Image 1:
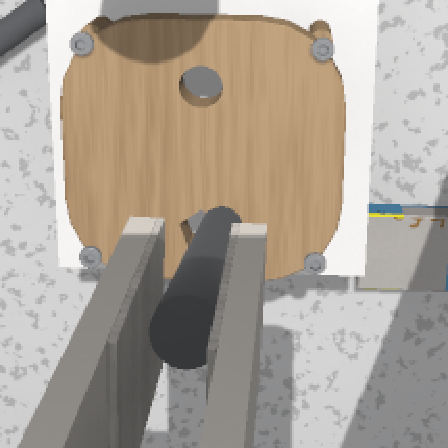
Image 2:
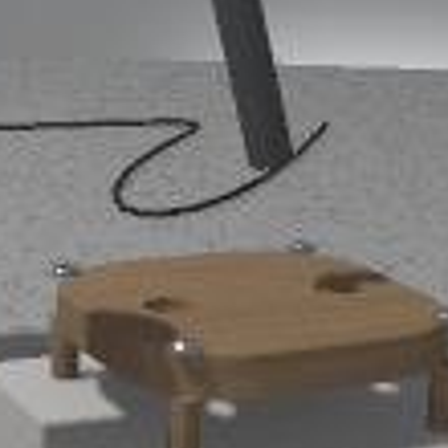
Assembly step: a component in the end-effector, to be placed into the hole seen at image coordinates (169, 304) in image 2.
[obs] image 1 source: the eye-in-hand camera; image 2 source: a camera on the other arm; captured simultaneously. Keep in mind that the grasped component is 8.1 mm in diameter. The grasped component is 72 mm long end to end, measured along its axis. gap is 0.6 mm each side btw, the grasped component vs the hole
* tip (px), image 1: [221, 227]
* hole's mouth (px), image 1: [200, 86]
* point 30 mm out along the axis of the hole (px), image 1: [183, 130]
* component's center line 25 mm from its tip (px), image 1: [213, 251]
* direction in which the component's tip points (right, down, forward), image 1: [0.01, 0.00, 1.00]
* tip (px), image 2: [271, 161]
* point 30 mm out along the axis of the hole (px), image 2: [172, 129]
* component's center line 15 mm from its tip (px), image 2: [253, 78]
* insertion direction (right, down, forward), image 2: [-0.02, 0.94, 0.34]
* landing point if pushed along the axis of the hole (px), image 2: [267, 284]
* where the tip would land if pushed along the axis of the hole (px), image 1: [229, 185]
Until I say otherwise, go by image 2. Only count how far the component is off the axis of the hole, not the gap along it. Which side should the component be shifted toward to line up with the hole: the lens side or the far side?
the lens side
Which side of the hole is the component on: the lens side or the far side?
the far side
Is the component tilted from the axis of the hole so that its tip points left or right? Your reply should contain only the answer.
right
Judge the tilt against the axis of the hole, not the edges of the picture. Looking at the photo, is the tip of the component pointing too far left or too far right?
It's pointing too far right.
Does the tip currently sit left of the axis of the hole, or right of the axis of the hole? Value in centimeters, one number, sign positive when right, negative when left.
1.7
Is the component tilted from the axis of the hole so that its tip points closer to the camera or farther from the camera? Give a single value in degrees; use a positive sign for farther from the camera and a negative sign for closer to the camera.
5.8
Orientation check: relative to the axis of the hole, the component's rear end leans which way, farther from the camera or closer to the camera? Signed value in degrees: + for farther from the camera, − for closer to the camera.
-5.8
